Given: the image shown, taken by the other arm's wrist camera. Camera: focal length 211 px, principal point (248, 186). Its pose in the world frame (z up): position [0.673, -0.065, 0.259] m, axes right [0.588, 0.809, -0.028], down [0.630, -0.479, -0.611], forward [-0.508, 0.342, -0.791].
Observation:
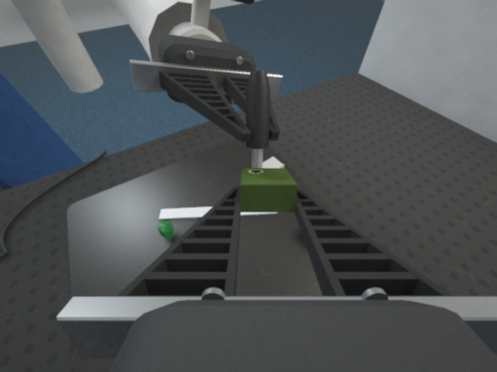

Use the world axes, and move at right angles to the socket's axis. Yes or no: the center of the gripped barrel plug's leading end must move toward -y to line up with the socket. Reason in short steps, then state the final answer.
Move to the right ≈ -0.6 mm, along [0.61, 0.79, -0.01]
Move further from the camera ≈ 9.3 mm, along [-0.65, 0.51, -0.56]
y: -0.6 × 0.79 + 9.3 × 0.51 = 4.3 mm
Final answer: no
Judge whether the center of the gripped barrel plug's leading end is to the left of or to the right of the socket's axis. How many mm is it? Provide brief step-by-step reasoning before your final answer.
Tip at (257, 168), socket at (255, 171)
Gap along the axis ≈ 3.9 mm
Pushed straight in, it lands at (257, 175)
Its miss has a component of 1.1 px to the right
Scale that way ≈ 1.87 px/mm
Offset = 1.1 / 1.87 = 0.6 mm
Final answer: right, 0.6 mm
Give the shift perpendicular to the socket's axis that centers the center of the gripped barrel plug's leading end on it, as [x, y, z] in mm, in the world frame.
[-6.5, 4.2, -5.2]
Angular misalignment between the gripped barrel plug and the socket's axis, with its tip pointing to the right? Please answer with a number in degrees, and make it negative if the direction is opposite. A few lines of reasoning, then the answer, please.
Tip at (257, 168)
30 mm back along its center line: (257, 105)
If it were straight, that would be at (257, 105)
The difference has a component of 0.0 px to the right
At about 2.16 px/mm, that's 0.0 / 2.16 = 0.0 mm
Its rear end leans asin(0.0 / 30) = 0° that way
Final answer: 0
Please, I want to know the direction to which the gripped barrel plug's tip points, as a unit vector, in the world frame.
[0.44, -0.35, -0.83]
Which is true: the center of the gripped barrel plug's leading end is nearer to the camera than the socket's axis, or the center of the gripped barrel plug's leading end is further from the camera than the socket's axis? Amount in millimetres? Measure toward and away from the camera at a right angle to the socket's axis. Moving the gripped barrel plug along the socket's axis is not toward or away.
Can't tell exactly from this view: somewhere between 12.0 mm nearer and 2.0 mm nearer. A closer look or another angle would help.
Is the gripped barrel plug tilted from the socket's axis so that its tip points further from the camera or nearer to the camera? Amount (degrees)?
0°
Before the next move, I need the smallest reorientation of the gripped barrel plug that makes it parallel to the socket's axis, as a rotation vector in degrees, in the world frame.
[0, 0, 0]
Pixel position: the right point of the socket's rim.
(261, 171)
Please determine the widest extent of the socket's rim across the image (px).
11 px
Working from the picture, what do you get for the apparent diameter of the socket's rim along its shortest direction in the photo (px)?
3 px
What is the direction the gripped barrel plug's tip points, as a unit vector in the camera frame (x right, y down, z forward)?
[0.00, 0.95, 0.31]
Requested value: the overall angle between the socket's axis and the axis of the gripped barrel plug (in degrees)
0°
